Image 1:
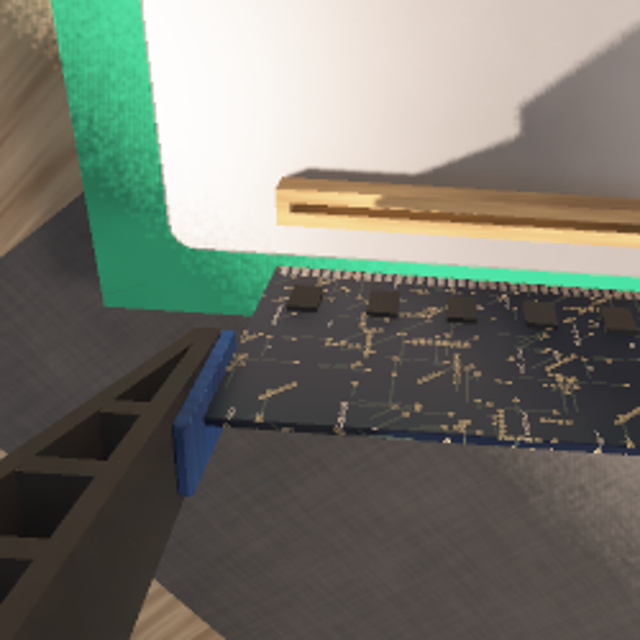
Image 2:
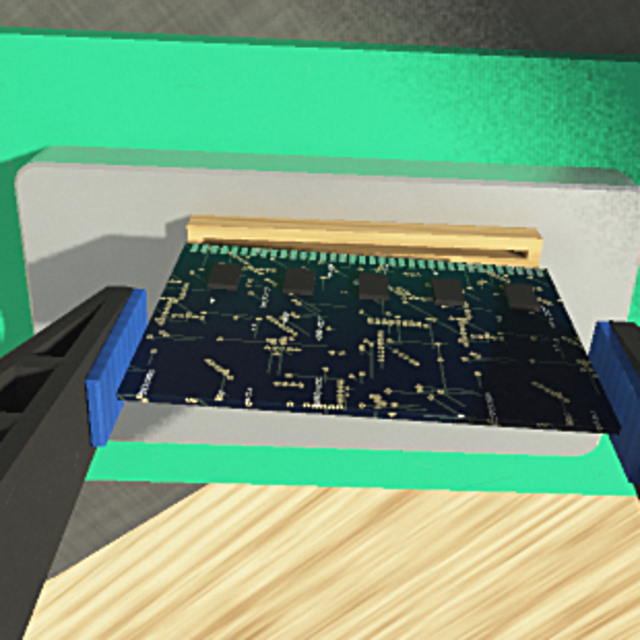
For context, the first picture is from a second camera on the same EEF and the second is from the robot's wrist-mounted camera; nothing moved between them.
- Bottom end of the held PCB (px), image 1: [467, 282]
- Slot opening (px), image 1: [466, 219]
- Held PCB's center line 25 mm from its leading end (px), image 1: [468, 345]
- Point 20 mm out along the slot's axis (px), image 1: [464, 260]
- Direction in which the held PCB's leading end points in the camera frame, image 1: [0.02, -0.45, 0.89]
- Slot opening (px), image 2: [365, 249]
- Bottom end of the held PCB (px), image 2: [366, 258]
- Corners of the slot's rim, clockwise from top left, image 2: [206, 238], [522, 251], [521, 259], [206, 247]
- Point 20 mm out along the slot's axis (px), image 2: [368, 287]
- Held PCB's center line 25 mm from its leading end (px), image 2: [367, 321]
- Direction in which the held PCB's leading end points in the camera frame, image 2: [0.02, -0.45, 0.89]
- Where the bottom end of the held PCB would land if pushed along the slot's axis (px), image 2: [362, 226]
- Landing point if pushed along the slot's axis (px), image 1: [469, 243]

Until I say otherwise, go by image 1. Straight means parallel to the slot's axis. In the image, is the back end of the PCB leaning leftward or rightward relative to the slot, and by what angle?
Rightward, 2°

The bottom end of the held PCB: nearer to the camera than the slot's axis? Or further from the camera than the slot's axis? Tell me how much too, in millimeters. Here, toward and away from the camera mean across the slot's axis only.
5.6 mm further

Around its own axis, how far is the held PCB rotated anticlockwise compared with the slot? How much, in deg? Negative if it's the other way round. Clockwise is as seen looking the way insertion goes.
-1

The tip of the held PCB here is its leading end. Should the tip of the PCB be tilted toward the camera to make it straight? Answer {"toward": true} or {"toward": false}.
{"toward": true}

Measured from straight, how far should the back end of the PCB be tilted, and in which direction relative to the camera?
3°, away from the camera
